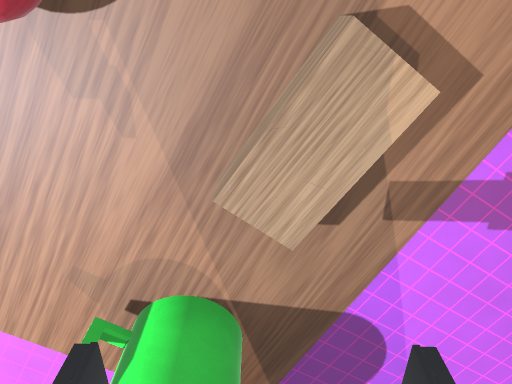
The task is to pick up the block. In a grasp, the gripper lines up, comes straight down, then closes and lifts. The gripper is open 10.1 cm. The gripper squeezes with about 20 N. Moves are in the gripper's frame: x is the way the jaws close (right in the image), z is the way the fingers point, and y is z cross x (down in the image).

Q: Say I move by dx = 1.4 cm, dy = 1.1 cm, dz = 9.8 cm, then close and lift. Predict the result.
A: It slips out as the fingers close.
